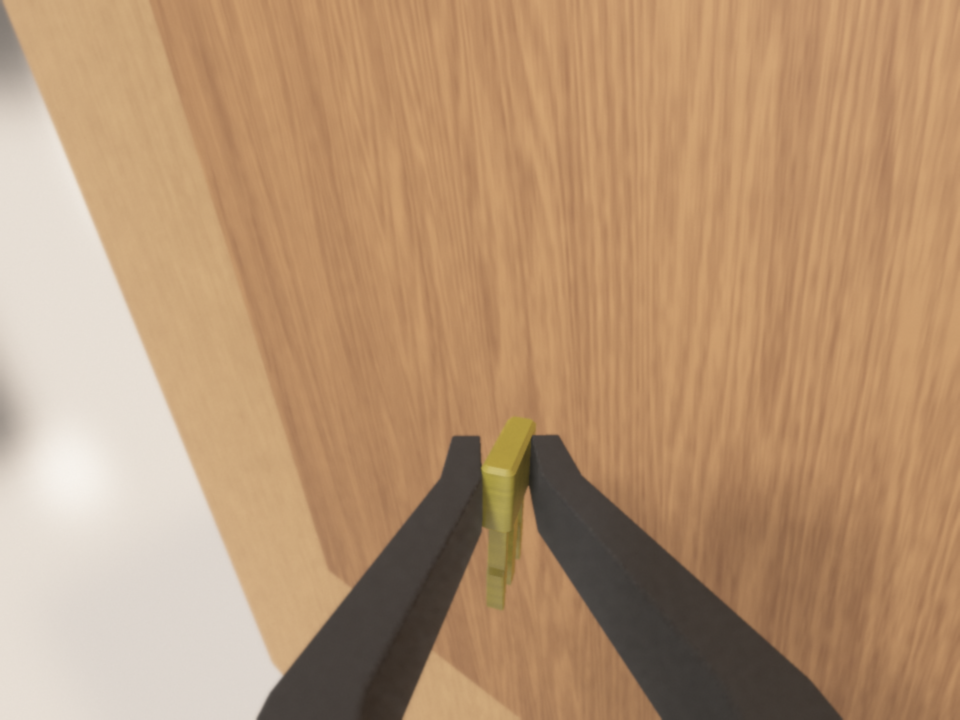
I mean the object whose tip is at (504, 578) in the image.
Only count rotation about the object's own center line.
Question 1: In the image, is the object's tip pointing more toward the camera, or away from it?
Away

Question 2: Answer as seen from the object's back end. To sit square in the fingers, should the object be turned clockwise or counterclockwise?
Counterclockwise
